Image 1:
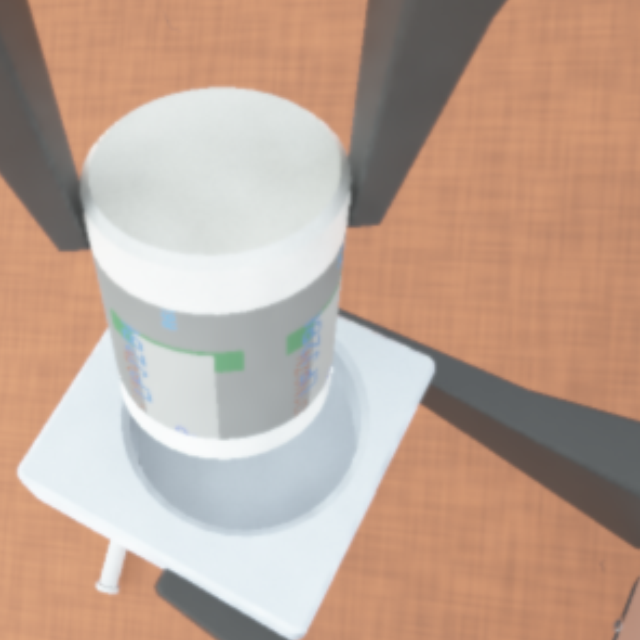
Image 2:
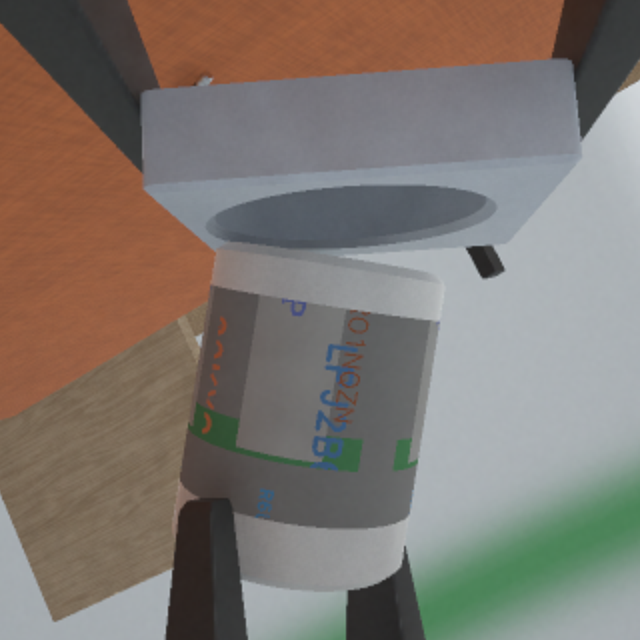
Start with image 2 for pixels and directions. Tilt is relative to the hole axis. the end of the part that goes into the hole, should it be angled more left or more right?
left
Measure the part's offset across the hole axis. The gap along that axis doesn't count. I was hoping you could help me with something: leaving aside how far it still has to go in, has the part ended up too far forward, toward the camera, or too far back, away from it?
back
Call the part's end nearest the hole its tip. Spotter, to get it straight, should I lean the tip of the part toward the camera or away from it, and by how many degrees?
Away from the camera, 8°
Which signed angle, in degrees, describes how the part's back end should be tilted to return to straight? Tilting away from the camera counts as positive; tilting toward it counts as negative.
-8°
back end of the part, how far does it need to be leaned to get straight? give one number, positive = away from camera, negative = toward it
-8°
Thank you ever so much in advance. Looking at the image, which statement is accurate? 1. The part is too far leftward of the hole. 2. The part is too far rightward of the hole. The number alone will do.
1
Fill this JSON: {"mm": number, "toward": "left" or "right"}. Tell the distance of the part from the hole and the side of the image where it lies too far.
{"mm": 4.7, "toward": "left"}
